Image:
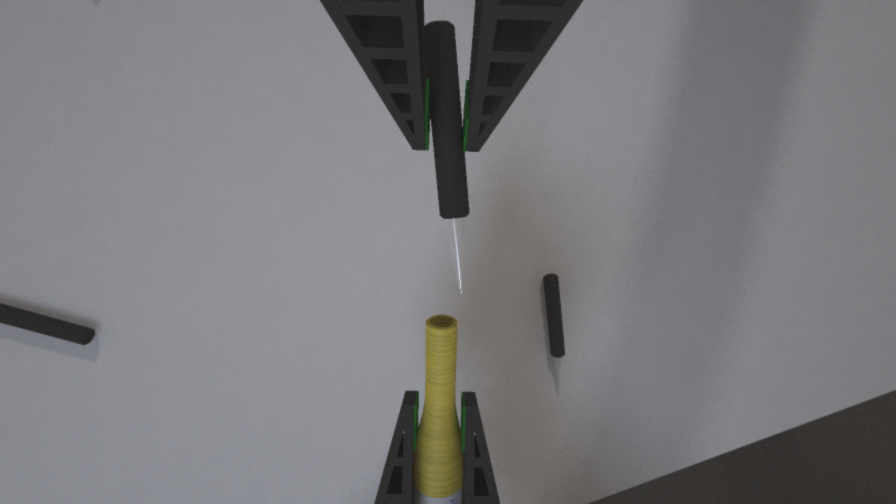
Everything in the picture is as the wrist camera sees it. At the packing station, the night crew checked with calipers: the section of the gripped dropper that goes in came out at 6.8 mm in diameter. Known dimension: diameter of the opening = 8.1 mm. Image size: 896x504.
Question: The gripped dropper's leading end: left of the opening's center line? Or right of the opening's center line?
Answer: Right
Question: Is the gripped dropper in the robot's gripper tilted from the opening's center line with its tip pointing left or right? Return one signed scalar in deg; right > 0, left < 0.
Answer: +6.8
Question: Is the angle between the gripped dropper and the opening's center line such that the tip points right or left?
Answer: Right
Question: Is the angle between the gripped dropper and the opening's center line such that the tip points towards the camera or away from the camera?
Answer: Towards
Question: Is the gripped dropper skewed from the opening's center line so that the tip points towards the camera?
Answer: Yes
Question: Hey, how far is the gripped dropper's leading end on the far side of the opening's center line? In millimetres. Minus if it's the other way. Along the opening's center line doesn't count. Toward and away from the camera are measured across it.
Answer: +11
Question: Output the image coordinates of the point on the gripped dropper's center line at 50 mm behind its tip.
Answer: [449, 152]
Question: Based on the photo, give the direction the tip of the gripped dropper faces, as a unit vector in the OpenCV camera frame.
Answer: [0.09, 0.98, 0.19]
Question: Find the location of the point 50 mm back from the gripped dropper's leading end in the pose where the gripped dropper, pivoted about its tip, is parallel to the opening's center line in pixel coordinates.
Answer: [466, 152]
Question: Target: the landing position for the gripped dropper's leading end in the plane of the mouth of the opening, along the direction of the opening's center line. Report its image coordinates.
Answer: [460, 307]
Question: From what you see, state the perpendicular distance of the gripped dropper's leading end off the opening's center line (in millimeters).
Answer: 13 mm
